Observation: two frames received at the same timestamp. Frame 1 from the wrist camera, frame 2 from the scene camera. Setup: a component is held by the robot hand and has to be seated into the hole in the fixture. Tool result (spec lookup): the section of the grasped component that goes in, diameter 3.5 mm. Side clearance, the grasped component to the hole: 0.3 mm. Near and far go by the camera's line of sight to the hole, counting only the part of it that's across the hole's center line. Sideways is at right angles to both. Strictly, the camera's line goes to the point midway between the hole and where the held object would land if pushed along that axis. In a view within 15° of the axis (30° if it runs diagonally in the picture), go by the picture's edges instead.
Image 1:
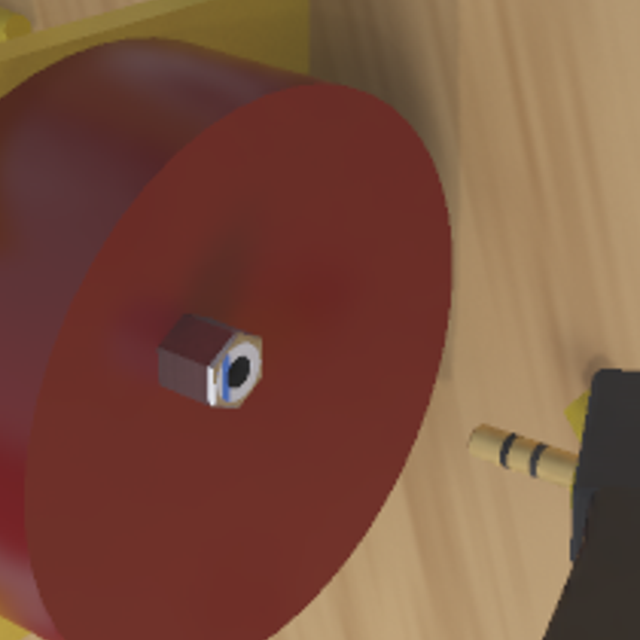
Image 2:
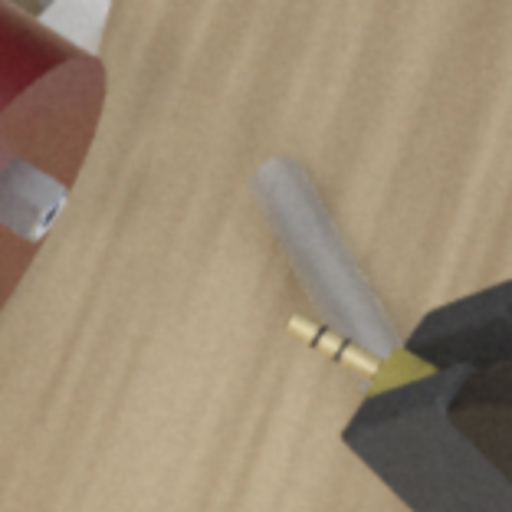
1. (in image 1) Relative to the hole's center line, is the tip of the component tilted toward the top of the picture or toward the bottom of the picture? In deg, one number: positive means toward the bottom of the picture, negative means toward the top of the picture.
2

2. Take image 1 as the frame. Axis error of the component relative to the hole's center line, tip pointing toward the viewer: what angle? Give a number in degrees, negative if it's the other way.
-2

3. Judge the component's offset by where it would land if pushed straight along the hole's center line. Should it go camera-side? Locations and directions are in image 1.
No.

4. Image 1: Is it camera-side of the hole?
Yes.
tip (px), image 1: (475, 439)
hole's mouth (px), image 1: (238, 372)
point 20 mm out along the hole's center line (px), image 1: (376, 426)
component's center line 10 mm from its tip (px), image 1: (557, 466)
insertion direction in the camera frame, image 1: [-0.86, -0.24, 0.45]
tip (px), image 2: (288, 319)
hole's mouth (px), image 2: (50, 216)
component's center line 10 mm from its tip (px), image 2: (354, 357)
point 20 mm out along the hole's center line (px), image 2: (171, 295)
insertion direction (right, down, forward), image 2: [-0.77, -0.56, 0.32]
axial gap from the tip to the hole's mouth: 34.9 mm
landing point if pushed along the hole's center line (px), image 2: (75, 180)
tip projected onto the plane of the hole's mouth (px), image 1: (220, 340)

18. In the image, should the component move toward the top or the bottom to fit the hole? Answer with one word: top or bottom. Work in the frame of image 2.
bottom
